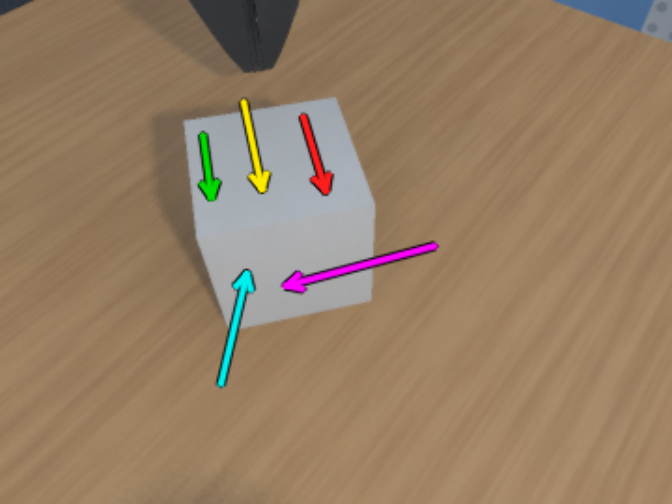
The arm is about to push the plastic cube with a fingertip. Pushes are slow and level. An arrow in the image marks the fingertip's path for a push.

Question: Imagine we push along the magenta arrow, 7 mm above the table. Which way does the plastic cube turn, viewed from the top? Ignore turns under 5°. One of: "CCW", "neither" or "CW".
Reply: CW
